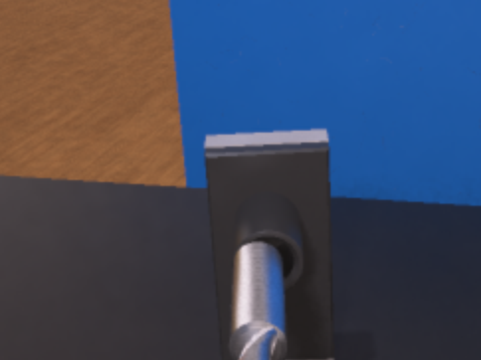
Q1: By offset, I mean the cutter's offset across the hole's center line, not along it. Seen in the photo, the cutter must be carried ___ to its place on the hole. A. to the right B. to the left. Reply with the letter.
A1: A
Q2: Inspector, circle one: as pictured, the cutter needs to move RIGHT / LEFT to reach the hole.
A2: Right
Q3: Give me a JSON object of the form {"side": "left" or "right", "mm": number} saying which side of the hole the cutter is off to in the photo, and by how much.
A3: {"side": "left", "mm": 2.7}
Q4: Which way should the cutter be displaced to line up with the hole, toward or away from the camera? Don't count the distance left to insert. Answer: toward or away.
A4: away
